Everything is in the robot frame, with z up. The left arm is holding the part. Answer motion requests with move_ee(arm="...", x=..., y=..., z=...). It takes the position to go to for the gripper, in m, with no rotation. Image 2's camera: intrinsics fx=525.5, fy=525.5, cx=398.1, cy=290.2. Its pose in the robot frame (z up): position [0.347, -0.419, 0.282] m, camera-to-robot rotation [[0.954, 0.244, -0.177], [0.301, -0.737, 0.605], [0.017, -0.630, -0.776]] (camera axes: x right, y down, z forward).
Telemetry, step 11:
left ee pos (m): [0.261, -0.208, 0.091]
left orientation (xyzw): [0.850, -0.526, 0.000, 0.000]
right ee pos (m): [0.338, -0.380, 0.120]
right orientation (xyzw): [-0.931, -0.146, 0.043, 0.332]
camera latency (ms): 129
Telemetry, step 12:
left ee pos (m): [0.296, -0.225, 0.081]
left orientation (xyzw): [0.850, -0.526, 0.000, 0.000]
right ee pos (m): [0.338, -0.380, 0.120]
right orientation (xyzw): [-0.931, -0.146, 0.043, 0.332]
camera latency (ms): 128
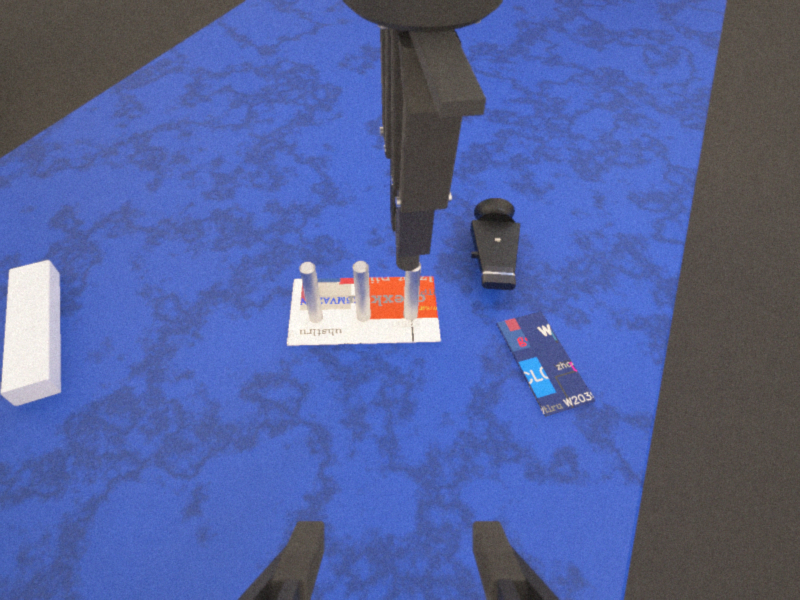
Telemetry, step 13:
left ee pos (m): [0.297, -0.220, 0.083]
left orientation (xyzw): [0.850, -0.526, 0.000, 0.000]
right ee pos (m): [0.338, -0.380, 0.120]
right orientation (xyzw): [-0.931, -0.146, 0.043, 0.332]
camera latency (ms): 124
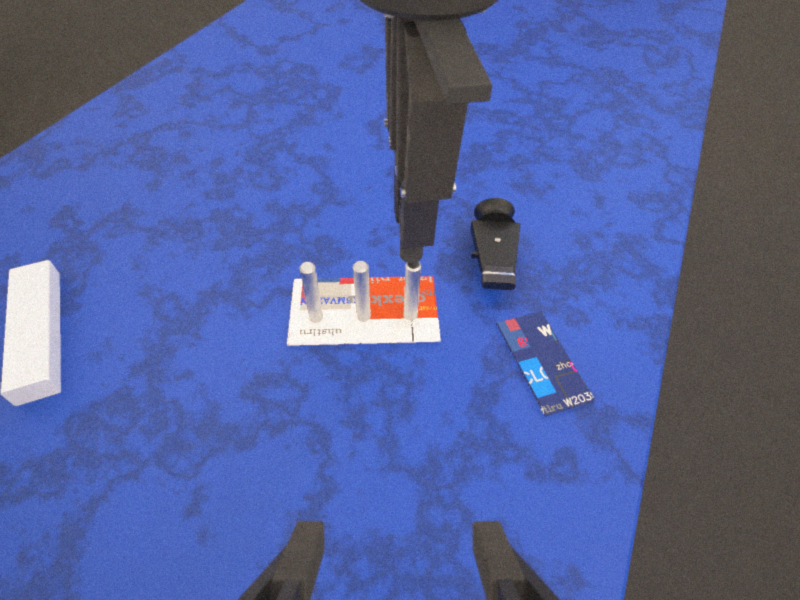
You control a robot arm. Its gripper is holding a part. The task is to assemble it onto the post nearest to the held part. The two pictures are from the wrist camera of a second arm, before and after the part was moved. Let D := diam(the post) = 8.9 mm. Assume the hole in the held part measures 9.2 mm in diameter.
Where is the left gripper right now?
[0.297, -0.220, 0.083]
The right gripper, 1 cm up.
move_ee(arm="right", x=0.338, y=-0.380, z=0.130)
